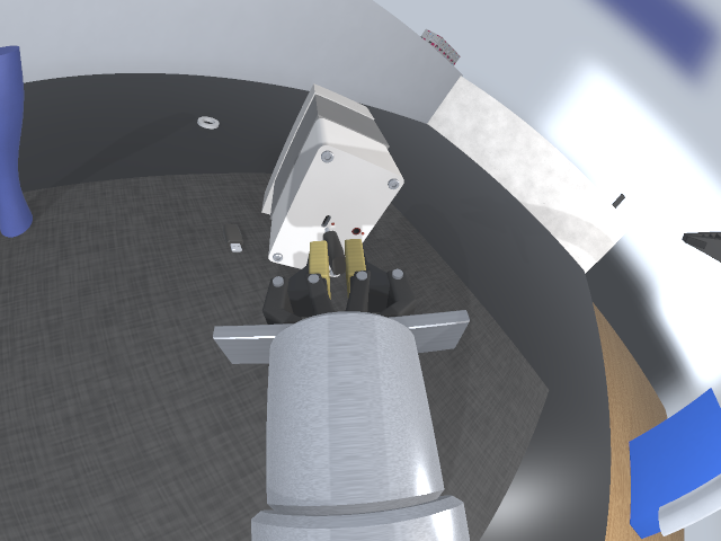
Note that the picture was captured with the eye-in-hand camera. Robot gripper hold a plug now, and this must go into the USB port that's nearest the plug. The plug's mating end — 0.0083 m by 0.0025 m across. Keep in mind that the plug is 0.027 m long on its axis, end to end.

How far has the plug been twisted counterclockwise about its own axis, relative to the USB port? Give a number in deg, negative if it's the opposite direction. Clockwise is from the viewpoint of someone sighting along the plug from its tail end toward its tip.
28.4

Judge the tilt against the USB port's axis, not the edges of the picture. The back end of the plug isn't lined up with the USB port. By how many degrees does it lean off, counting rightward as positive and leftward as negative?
+8.1°

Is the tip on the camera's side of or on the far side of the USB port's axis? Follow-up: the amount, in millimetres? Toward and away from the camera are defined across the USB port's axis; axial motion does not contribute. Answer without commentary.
far side, 1.3 mm

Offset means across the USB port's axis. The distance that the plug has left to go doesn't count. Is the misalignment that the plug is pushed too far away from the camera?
Yes

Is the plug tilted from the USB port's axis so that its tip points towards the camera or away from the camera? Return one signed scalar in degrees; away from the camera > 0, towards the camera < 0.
1.8
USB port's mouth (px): (326, 221)
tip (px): (327, 233)
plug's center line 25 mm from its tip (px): (338, 263)
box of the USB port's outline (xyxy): [321, 215, 330, 227]
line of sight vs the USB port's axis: 37.8 deg
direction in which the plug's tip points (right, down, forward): [-0.29, -0.68, 0.67]
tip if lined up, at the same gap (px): (327, 231)
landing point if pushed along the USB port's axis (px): (326, 223)
